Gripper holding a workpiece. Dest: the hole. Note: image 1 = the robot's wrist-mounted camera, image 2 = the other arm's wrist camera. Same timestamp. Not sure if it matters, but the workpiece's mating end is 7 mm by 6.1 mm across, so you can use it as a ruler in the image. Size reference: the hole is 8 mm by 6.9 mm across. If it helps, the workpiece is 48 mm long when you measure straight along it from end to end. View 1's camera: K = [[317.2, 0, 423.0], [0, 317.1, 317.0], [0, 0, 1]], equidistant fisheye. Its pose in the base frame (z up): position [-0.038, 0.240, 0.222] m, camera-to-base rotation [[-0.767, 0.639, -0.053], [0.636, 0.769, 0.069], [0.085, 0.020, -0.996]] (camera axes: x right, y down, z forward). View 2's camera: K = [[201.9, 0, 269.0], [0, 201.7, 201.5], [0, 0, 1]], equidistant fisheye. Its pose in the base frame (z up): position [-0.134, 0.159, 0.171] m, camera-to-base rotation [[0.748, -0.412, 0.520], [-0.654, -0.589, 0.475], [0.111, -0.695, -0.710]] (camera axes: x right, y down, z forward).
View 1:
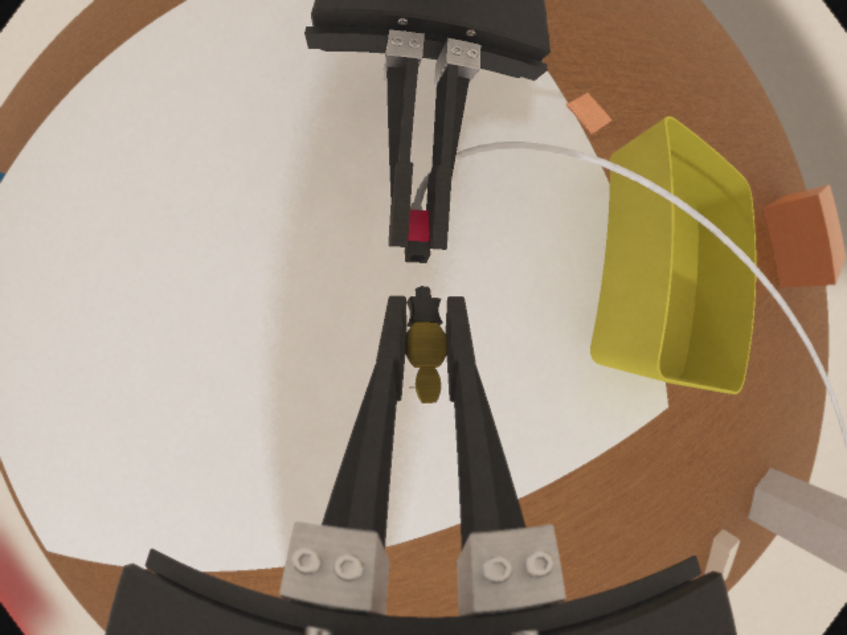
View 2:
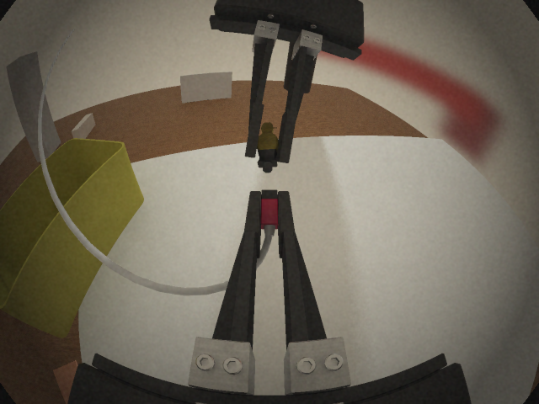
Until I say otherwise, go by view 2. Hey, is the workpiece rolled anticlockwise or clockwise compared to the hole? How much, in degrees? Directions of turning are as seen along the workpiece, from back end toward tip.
Unclear from this view: somewhere between 15° clockwise and 29° anticlockwise. A closer look or another angle would help.
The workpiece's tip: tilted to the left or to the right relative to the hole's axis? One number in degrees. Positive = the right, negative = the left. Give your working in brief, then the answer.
Tip at (267, 170)
30 mm back along its center line: (267, 139)
If it were straight, that would be at (267, 140)
The difference has a component of 0.4 px to the left
At about 1.27 px/mm, that's 0.4 / 1.27 = 0.3 mm
Its back end leans asin(0.3 / 30) = 1° that way, so its tip points to the right
Final answer: 1
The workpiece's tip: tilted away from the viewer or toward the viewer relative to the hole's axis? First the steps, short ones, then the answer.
Tip at (267, 170)
30 mm back along its center line: (267, 139)
If it were straight, that would be at (267, 140)
The difference has a component of 1.7 px toward the viewer
At about 0.9 px/mm, that's 1.7 / 0.9 = 1.9 mm
Its back end leans asin(1.9 / 30) = 4° that way, so its tip points away from the viewer
Final answer: away
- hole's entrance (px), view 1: (417, 258)
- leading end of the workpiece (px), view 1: (422, 288)
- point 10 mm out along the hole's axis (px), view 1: (417, 278)
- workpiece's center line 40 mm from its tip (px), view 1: (428, 382)
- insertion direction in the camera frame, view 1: [-0.03, -0.97, 0.26]
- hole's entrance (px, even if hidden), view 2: (269, 193)
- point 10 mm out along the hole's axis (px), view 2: (269, 181)
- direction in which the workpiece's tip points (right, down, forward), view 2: [0.01, 0.91, -0.41]
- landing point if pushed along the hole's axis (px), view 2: (267, 190)
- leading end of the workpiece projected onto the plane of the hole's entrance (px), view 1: (421, 254)
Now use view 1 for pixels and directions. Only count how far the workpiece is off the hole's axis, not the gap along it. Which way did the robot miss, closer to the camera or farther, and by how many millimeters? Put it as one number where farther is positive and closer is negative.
-3.7 mm
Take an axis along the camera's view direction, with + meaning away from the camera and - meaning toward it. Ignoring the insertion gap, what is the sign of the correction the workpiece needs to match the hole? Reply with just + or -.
+
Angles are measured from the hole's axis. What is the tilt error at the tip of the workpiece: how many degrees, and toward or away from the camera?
4° away from the camera
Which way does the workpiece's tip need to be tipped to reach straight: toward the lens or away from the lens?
Toward the lens, by 4°.
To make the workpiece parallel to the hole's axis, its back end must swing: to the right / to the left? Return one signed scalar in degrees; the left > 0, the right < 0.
1
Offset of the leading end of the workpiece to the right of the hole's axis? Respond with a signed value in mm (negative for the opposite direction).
2.1
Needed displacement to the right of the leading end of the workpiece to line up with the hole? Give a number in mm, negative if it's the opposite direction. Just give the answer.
-2.1
